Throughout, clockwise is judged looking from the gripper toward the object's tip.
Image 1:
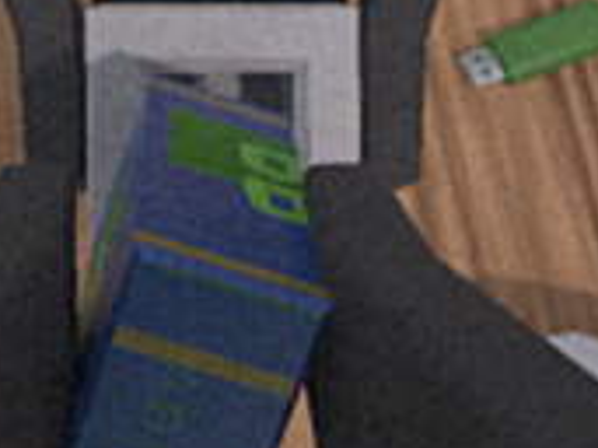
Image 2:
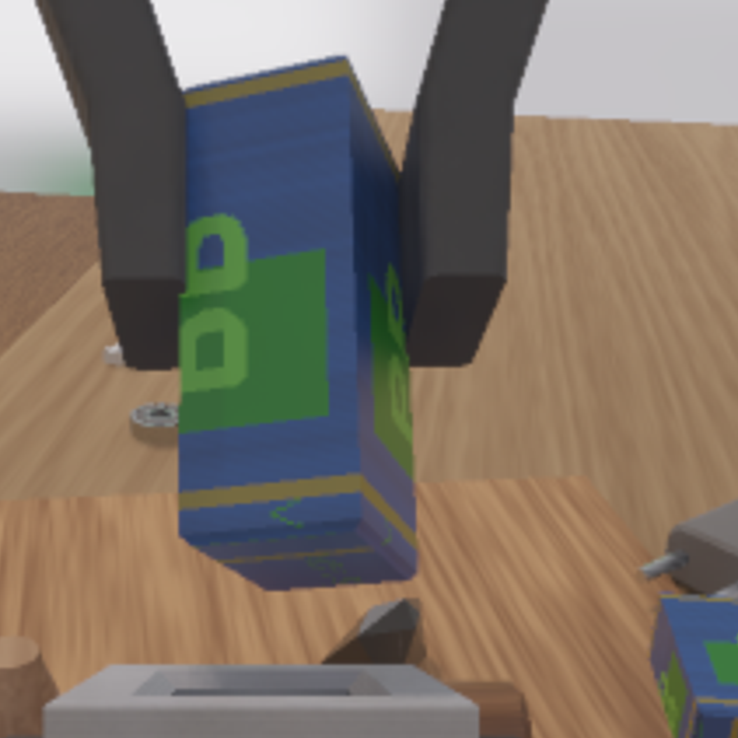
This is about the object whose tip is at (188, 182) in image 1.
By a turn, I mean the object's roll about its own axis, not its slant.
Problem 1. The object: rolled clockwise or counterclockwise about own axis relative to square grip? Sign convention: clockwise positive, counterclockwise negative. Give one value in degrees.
19
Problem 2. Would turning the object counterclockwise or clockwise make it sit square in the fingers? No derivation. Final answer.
Counterclockwise
